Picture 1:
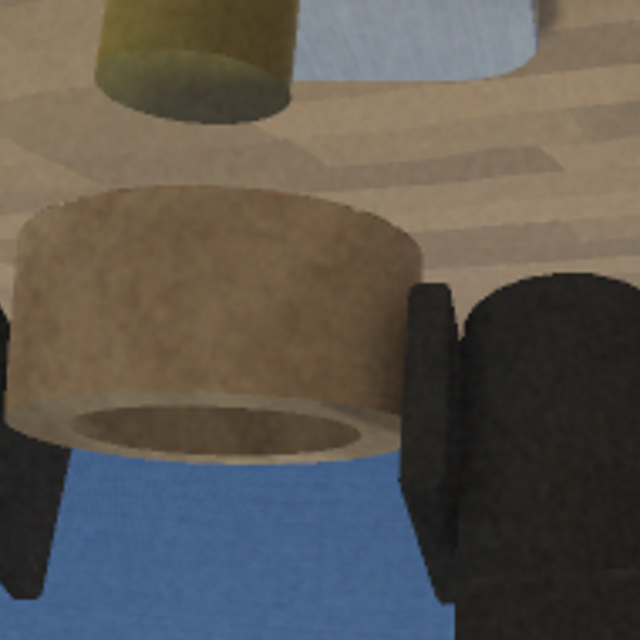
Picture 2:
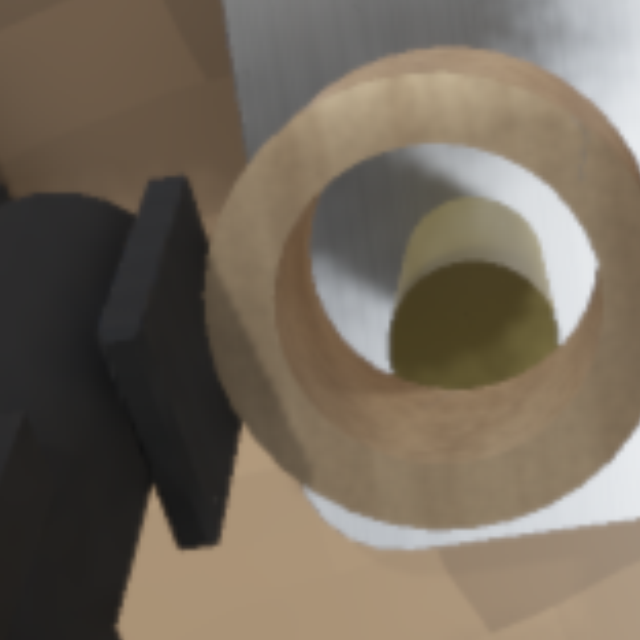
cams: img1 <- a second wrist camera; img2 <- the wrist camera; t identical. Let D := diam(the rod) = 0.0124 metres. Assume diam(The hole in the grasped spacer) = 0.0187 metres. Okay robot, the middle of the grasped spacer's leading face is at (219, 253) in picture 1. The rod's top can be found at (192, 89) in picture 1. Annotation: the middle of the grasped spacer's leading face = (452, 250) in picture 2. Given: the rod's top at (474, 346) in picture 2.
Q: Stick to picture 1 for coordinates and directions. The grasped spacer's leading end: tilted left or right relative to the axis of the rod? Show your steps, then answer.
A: Leading end at (219, 253)
10 mm back along its center line: (215, 403)
If it were straight, that would be at (207, 404)
The difference has a component of 7.9 px right
At about 15.66 px/mm, that's 7.9 / 15.66 = 0.5 mm
Its rear end leans asin(0.5 / 10) = 3° that way, so its leading end points left
Answer: left
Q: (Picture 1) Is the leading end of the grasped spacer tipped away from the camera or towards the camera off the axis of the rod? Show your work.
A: If it were straight, the grasped spacer would be seen about 76° from end-on
It's seen about 73° from end-on
Its rear end leans 76 - 73 = 3° towards the camera, so its leading end points away from the camera
Answer: away
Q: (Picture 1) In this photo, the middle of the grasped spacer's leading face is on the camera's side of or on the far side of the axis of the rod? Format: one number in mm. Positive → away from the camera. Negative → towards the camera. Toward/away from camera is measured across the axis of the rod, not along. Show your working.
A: Picture 1: leading end at (219, 253), rod at (192, 89)
Picture 2: leading end at (452, 250), rod at (474, 346)
Let g be the gap along the axis, d the offset away from picture 1's camera, and s the offset to the right in picture 1
s ≈ 2.8 mm
In picture 1 it looks 10.5 mm out along the axis: 0.93 g + 0.36 d - 0.01 s = 10.5
In picture 2 it looks -6.0 mm out along the axis: 0.28 g - 0.95 d - 0.16 s = -6.0
Solving: g = 8.1 mm, d = 8.2 mm
Answer: 8.2
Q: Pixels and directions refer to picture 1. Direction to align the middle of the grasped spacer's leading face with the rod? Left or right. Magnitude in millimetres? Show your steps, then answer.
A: Leading end at (219, 253), rod at (192, 89)
Gap along the axis ≈ 8.1 mm
Pushed straight on, it lands at (231, 138)
Its miss has a component of 43.8 px right
Scale that way ≈ 15.39 px/mm
Offset = 43.8 / 15.39 = 2.8 mm
Answer: 2.8 mm left
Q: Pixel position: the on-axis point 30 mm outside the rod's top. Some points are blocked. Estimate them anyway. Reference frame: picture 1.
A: (147, 585)
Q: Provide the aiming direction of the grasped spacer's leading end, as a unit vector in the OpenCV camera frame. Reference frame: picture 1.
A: [-0.04, -0.91, 0.42]
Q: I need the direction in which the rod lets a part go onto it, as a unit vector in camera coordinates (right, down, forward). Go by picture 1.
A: [0.03, -0.92, 0.39]
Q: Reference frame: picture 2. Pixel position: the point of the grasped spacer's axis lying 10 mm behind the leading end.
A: (440, 296)
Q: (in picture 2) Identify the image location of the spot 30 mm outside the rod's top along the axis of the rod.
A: (474, 517)
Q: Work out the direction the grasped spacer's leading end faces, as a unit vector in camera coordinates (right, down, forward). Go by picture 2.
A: [0.06, -0.12, 0.99]
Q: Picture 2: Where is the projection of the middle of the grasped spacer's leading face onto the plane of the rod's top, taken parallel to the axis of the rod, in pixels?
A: (454, 225)
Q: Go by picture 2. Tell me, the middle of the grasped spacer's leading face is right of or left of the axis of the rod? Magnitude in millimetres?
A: 1.4 mm left
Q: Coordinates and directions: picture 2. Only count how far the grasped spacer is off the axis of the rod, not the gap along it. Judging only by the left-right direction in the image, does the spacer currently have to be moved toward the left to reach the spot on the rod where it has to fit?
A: No
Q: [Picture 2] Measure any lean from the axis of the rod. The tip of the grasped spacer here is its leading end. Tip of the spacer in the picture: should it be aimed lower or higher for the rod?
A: lower
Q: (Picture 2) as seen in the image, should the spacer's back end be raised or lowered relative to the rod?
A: it should be raised.
